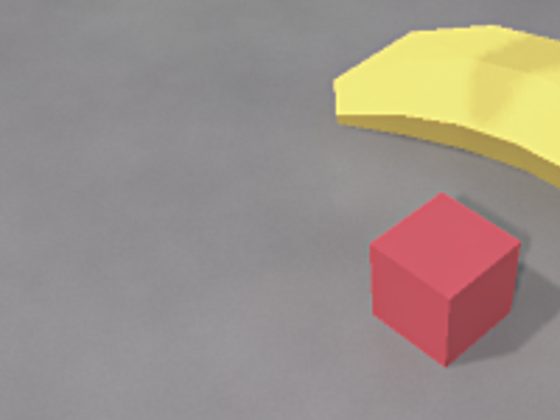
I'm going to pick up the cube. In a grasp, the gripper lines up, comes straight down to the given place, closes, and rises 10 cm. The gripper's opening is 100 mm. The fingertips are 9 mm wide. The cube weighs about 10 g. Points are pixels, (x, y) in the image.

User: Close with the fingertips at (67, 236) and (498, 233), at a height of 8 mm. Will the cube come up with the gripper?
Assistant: No
